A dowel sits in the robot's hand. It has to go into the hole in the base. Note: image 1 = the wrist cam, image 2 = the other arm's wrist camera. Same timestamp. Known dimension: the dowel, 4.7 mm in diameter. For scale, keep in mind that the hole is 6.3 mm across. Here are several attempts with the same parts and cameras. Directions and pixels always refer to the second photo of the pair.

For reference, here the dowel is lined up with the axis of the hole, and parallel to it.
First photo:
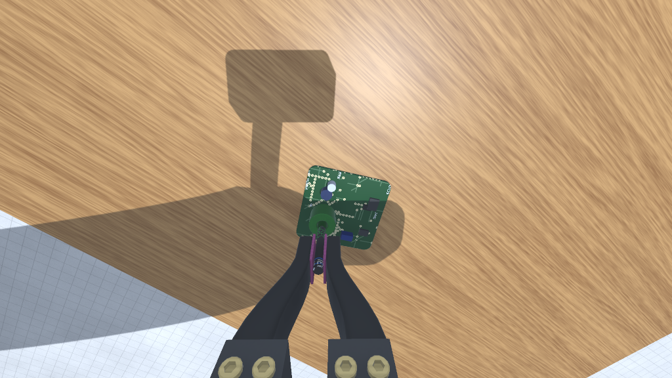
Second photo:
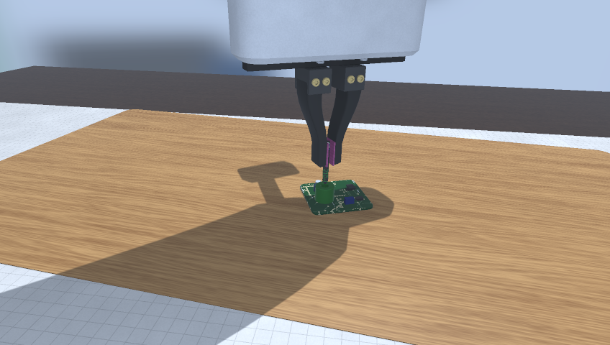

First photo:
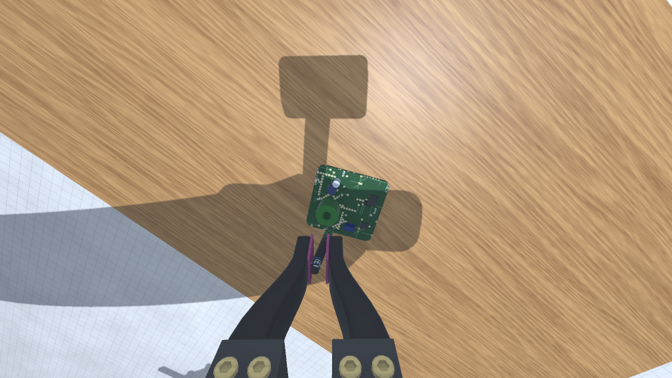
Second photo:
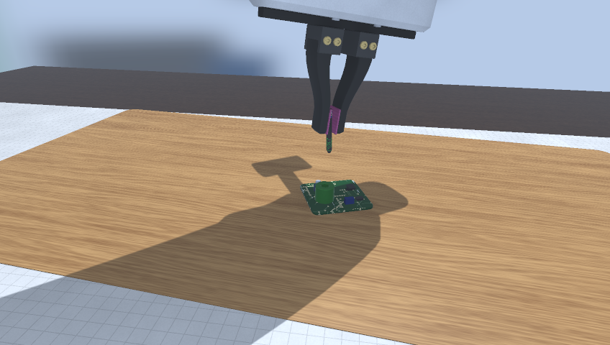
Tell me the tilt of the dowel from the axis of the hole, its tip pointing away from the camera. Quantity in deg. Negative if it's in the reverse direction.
2

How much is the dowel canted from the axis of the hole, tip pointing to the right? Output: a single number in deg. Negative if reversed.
3

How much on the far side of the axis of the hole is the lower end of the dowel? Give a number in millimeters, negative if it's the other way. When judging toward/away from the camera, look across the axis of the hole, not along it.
9.1
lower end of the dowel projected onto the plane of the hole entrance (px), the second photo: [327, 180]

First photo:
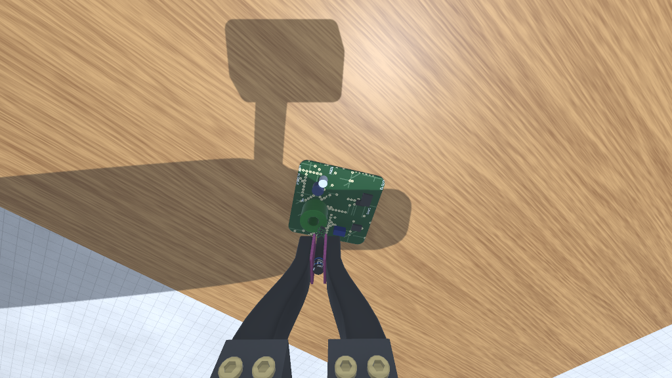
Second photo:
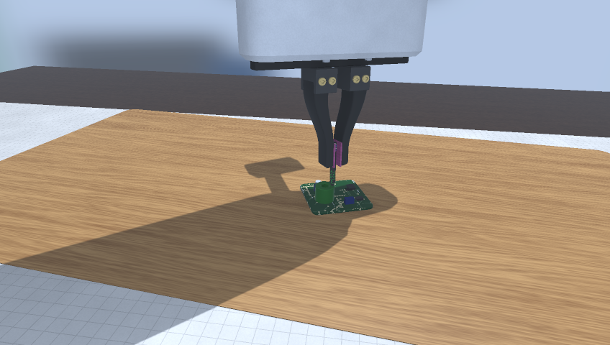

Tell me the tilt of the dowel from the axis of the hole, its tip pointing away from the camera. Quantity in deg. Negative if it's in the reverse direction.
-4

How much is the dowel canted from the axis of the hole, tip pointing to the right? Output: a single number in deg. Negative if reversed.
1

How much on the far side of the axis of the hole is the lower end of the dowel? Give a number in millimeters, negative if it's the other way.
-0.3
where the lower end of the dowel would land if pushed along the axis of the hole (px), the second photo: [332, 185]

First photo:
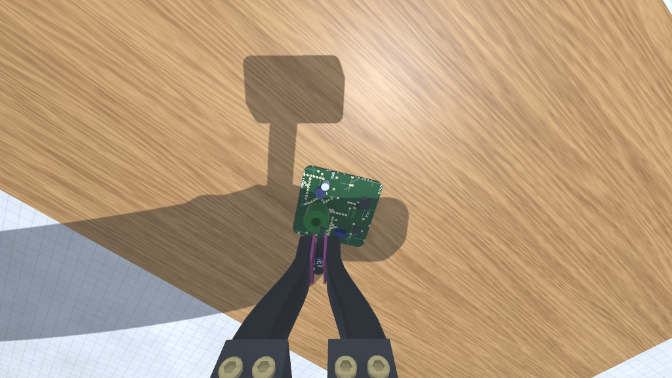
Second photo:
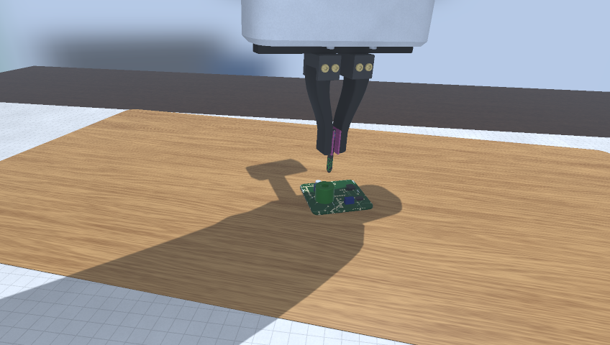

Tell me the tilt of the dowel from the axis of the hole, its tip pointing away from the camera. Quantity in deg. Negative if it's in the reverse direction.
-1

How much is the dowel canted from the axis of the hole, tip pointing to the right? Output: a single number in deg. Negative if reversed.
-2

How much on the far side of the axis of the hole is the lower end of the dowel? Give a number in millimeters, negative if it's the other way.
4.6
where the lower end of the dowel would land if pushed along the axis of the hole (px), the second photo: [328, 182]

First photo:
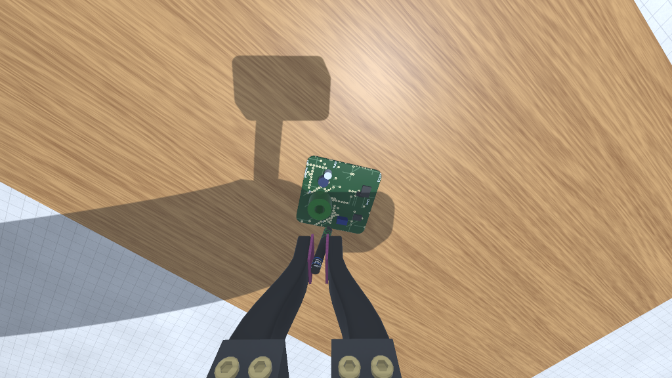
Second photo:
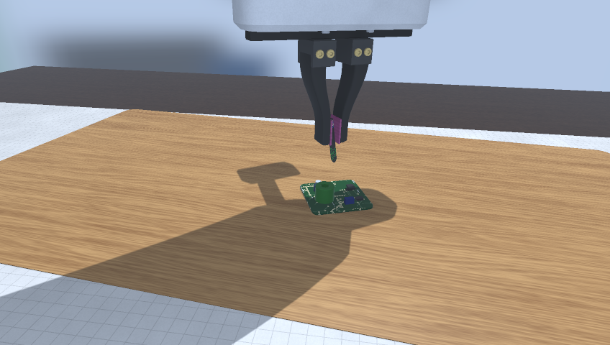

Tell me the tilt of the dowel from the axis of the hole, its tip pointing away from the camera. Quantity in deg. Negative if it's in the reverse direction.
5

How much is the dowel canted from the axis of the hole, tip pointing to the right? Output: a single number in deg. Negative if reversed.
8

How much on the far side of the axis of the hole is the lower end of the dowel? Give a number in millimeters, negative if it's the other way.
2.6
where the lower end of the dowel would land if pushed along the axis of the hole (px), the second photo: [332, 184]
